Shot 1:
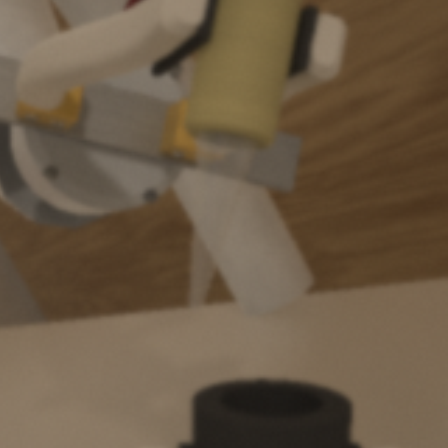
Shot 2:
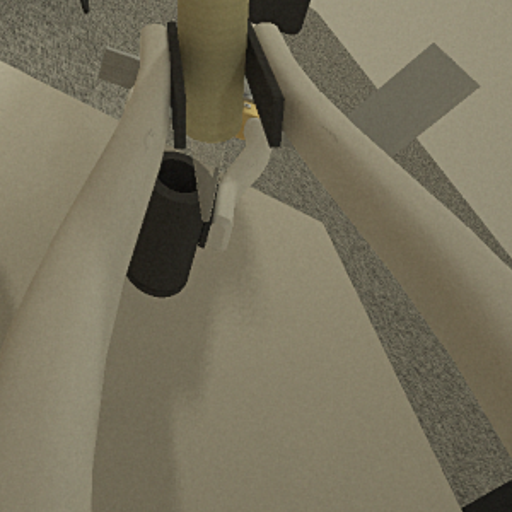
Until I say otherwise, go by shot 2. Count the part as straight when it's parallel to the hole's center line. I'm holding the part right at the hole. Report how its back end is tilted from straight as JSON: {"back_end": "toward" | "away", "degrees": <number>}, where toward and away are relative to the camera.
{"back_end": "toward", "degrees": 9}

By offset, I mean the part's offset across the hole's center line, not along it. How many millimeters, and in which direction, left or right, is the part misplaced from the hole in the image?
11.5 mm, right

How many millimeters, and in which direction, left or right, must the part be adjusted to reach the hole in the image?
11.5 mm, left

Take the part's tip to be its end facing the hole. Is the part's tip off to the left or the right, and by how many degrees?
The right, 11°

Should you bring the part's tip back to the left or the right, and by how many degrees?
The left, 11°

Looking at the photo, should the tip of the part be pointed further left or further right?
It should be pointed further left.

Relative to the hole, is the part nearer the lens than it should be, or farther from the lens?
Nearer

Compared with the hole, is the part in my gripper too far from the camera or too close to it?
It's too close to the camera.

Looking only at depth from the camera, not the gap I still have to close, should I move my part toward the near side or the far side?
Toward the far side.
